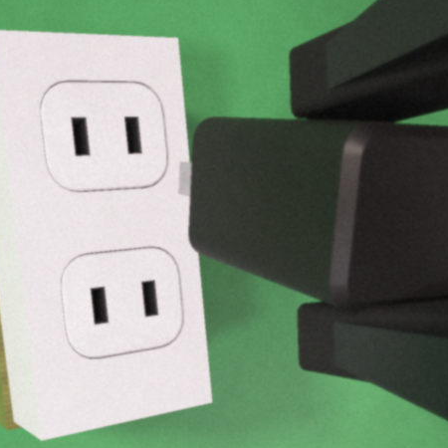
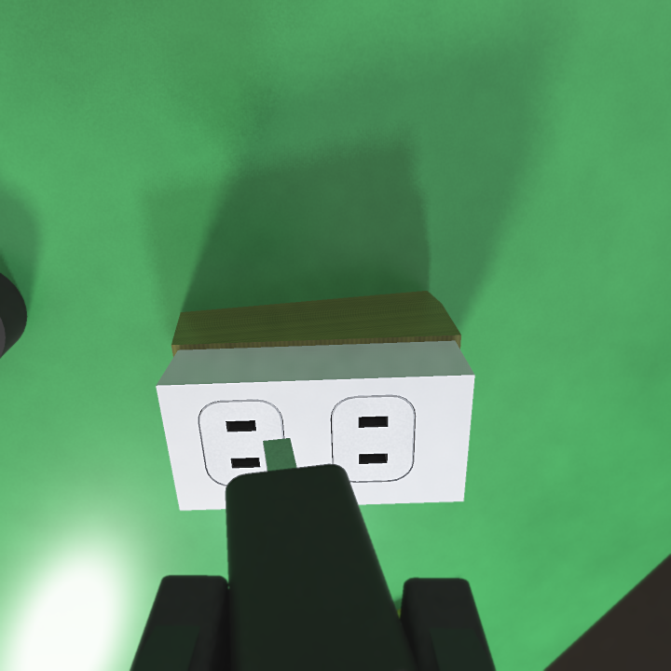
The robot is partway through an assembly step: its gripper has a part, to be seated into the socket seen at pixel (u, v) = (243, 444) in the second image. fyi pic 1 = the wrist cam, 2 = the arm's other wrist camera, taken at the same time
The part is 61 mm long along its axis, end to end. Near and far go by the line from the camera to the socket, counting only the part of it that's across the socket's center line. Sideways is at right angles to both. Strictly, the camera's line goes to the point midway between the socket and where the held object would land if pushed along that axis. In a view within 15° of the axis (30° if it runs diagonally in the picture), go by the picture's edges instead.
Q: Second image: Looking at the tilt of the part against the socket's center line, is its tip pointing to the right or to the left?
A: left
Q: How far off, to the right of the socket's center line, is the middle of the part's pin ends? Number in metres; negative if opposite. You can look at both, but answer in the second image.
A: 0.0094
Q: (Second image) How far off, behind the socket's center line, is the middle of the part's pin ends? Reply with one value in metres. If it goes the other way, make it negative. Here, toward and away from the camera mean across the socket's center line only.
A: -0.0140
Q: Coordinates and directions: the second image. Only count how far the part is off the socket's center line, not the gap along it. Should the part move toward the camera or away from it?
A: away
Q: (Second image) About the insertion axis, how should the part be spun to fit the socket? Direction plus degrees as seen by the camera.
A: CCW 3°
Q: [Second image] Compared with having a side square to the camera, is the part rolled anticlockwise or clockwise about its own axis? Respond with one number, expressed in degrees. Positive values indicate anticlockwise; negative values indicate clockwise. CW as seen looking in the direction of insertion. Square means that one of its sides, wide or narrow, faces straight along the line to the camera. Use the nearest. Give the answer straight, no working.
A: -7
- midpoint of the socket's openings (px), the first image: (107, 135)
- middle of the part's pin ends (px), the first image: (209, 178)
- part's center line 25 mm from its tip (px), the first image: (277, 190)
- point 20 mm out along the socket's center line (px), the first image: (145, 119)
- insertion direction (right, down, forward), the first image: [-0.47, -0.06, 0.88]
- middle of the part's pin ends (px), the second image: (276, 462)
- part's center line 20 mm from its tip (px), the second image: (288, 526)
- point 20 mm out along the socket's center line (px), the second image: (231, 491)
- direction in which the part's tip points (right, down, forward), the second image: [-0.21, -0.42, 0.88]
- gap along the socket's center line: 0.0237 m
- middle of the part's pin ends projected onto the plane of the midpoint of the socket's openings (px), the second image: (284, 409)
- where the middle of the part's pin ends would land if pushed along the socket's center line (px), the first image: (158, 189)
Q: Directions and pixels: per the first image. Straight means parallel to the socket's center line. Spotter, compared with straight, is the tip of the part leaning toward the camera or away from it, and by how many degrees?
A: Away from the camera, 5°
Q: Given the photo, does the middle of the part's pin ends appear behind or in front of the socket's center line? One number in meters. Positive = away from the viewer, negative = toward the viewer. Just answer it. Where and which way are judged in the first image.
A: 0.0080
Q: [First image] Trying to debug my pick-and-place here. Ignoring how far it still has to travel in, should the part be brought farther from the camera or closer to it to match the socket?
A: Closer
